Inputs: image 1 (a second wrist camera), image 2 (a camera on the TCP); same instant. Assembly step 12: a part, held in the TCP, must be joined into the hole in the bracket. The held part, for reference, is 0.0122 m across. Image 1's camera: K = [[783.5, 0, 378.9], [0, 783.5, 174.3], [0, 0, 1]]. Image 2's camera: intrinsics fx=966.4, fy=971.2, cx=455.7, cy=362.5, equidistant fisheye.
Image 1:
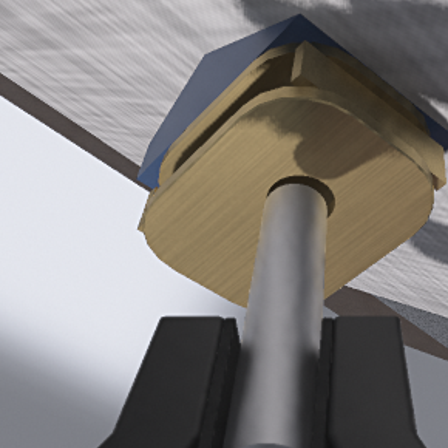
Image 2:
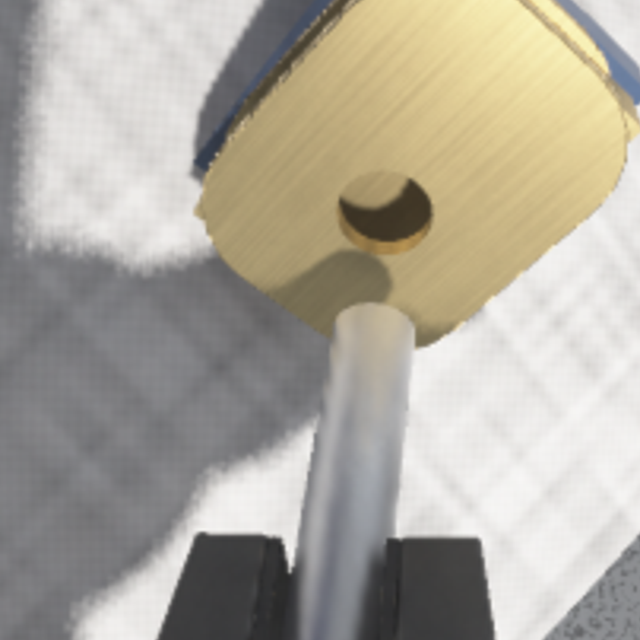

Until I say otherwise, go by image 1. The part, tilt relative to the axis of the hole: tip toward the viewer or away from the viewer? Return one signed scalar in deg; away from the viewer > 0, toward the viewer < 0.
11

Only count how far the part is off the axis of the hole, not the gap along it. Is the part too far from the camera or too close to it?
Too close to the camera, by 11.2 mm.

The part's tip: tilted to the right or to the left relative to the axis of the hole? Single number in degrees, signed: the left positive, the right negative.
1
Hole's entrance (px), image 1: (301, 201)
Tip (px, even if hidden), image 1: (295, 207)
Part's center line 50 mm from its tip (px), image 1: (275, 401)
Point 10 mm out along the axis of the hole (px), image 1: (297, 233)
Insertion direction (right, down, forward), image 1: [0.01, -0.65, 0.76]
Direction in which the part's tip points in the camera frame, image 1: [-0.03, -0.51, 0.86]
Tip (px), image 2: (375, 326)
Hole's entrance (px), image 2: (384, 214)
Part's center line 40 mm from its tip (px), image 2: (342, 565)
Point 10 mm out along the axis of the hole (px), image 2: (379, 248)
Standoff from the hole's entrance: 13.9 mm
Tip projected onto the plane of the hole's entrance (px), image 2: (381, 275)
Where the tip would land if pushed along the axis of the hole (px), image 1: (301, 161)

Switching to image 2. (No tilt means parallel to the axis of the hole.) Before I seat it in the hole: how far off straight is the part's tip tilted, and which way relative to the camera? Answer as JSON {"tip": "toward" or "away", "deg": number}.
{"tip": "toward", "deg": 11}

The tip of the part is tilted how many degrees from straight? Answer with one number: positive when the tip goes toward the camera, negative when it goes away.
+11°
